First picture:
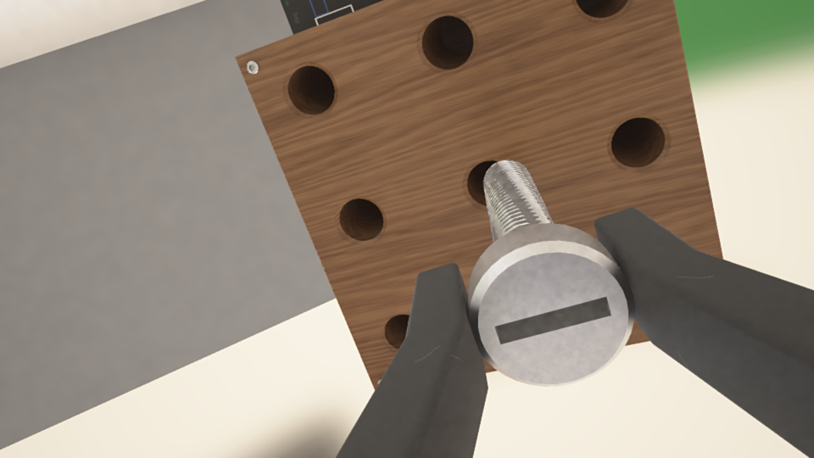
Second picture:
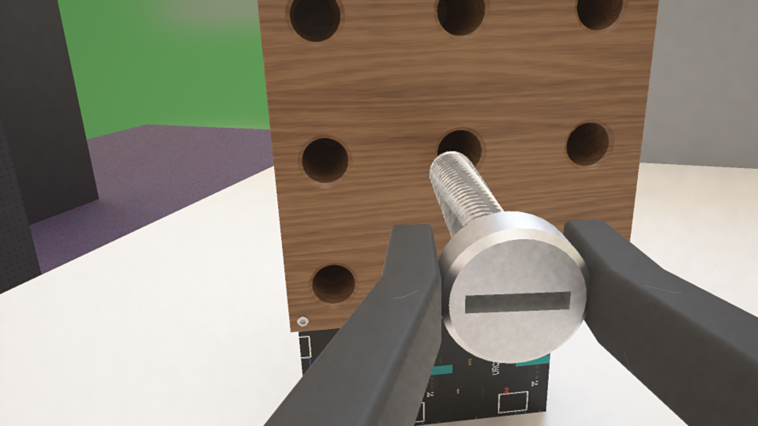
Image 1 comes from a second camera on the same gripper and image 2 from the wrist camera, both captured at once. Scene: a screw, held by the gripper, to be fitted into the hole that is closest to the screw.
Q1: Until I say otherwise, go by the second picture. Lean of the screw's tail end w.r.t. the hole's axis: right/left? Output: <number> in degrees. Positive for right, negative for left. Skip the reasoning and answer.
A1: -5.7

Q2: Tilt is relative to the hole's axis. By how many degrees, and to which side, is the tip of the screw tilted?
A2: 5.7° to the right

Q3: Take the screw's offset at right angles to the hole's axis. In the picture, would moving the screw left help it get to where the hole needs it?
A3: No

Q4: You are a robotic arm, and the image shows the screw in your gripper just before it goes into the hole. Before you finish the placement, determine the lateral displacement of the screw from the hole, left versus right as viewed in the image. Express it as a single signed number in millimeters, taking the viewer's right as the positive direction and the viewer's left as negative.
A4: -6.8 mm

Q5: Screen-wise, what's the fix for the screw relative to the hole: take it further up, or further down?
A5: Take it further up on the screen.

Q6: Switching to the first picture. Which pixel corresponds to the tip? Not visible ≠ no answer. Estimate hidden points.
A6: (506, 181)

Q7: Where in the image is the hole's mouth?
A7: (490, 185)

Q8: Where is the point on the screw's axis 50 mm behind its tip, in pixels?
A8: (523, 233)

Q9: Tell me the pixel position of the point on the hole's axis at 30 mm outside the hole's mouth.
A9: (487, 213)

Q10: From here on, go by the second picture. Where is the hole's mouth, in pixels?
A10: (460, 153)

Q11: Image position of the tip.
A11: (450, 171)

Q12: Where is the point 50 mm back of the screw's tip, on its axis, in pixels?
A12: (475, 220)

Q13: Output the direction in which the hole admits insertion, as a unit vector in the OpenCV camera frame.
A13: [-0.12, -0.32, 0.94]

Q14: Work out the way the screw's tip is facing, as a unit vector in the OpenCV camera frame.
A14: [-0.02, -0.33, 0.94]

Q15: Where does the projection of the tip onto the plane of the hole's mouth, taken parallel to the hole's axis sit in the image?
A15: (442, 163)

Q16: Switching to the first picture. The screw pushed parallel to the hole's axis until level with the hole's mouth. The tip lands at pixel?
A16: (507, 171)

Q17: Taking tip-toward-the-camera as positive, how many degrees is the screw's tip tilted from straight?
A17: -2.3 degrees

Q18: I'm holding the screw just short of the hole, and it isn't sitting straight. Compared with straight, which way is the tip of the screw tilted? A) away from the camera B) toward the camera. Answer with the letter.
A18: A
